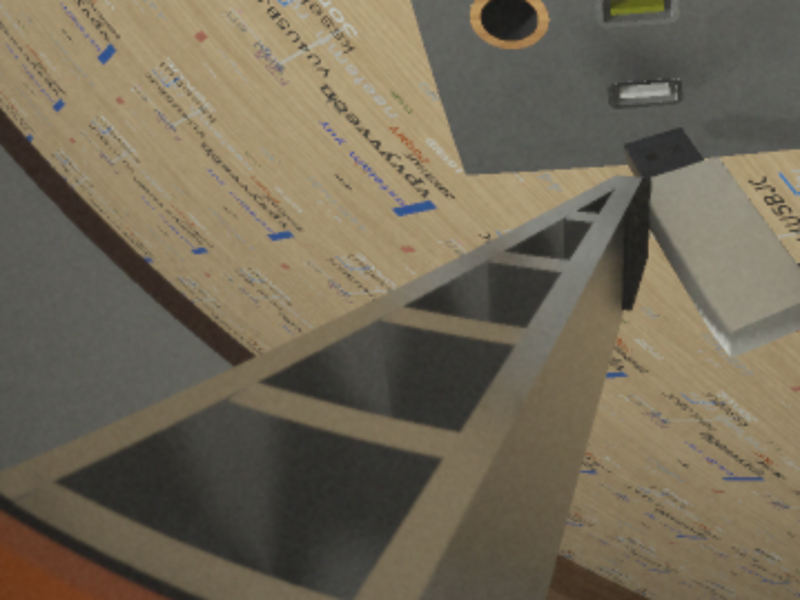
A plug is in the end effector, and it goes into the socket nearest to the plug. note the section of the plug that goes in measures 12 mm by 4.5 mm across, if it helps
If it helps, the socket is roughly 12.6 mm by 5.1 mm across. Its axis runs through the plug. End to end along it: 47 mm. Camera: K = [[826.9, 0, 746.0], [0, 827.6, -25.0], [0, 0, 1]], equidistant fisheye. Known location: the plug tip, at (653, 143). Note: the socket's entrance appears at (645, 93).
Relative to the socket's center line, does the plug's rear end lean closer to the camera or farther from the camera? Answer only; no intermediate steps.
closer
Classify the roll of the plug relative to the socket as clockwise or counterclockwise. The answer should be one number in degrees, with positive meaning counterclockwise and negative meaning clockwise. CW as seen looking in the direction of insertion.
-3
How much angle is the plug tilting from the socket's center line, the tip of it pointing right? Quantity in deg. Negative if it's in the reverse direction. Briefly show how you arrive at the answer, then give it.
Tip at (653, 143)
30 mm back along its center line: (724, 252)
If it were straight, that would be at (664, 275)
The difference has a component of 60.7 px right
At about 6.01 px/mm, that's 60.7 / 6.01 = 10.1 mm
Its rear end leans asin(10.1 / 30) = 20° that way, so its tip points left
Final answer: -20
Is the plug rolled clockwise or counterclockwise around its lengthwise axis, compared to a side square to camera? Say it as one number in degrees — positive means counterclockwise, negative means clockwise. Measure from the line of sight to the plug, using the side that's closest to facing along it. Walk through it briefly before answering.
Across its tip, its midline runs from (623, 152) to (681, 134)
Square to the camera, that would run from (626, 159) to (679, 126)
So it's rolled about 21° clockwise
Final answer: -21
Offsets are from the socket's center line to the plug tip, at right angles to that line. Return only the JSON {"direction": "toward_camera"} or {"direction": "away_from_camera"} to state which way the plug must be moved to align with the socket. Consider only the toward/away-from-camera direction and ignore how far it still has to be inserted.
{"direction": "toward_camera"}
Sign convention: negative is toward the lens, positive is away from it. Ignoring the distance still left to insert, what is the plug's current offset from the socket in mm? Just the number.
4.4
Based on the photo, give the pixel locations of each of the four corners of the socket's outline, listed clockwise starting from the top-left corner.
(611, 87), (676, 81), (677, 100), (614, 105)
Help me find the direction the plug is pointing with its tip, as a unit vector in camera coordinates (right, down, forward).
[-0.47, -0.47, 0.75]
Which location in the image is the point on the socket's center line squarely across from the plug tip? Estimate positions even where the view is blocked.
(647, 127)
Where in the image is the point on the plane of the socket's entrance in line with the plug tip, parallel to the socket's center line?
(650, 109)
